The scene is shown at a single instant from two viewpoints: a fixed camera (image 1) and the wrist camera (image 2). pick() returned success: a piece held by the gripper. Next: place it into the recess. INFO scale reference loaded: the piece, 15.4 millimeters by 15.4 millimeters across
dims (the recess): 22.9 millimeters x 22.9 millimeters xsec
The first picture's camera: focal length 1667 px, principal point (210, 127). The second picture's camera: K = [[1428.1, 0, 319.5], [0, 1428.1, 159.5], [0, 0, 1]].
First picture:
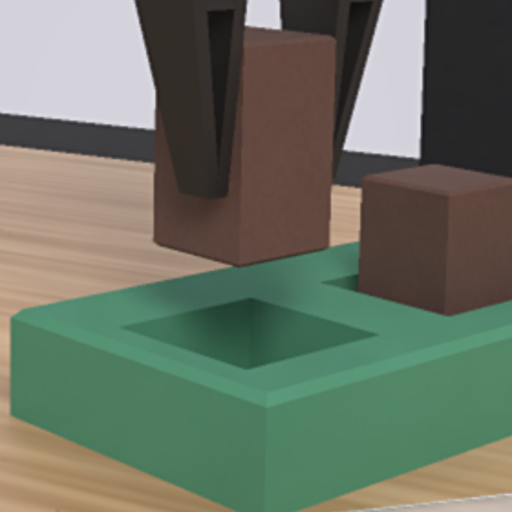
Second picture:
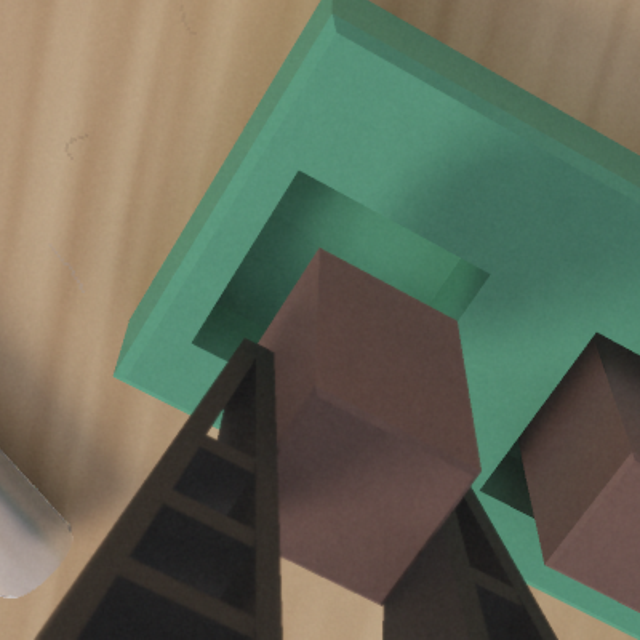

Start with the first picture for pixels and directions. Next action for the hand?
It's lined up and straight, so push it straight in.

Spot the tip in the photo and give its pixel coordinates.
(241, 248)

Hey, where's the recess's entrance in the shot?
(249, 331)

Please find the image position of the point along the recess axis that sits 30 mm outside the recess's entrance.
(254, 90)

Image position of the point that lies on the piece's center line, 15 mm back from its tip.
(243, 128)

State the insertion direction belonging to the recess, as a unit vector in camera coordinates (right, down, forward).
[-0.02, 0.99, 0.15]

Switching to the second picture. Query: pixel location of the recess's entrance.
(339, 309)

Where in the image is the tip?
(348, 343)

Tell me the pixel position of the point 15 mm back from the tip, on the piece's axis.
(349, 426)

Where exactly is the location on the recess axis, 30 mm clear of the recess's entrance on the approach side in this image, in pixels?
(338, 471)

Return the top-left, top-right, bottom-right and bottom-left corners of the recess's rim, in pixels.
(298, 169), (490, 274), (376, 438), (191, 343)

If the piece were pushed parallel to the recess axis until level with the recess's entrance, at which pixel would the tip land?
(347, 296)

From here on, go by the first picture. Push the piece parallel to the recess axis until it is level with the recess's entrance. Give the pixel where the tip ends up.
(239, 327)
